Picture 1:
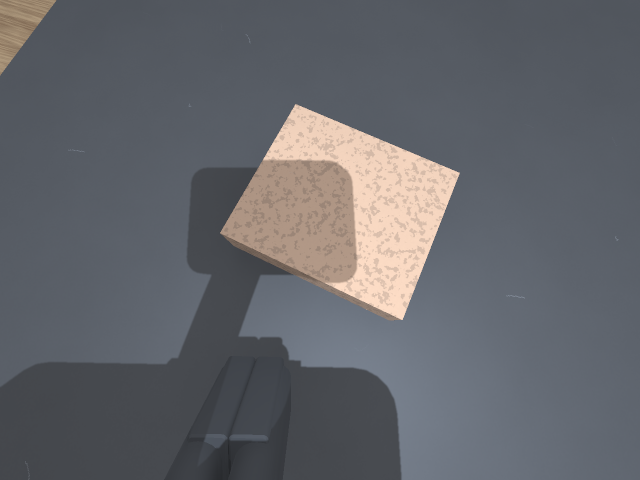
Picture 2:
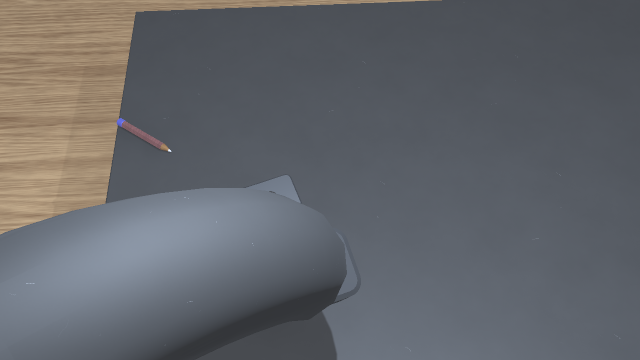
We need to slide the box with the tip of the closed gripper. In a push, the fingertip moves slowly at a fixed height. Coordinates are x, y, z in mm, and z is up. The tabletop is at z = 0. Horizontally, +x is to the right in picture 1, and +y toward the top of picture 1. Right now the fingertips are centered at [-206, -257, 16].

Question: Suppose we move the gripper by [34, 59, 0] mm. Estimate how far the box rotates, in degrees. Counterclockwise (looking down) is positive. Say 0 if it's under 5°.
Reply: 21
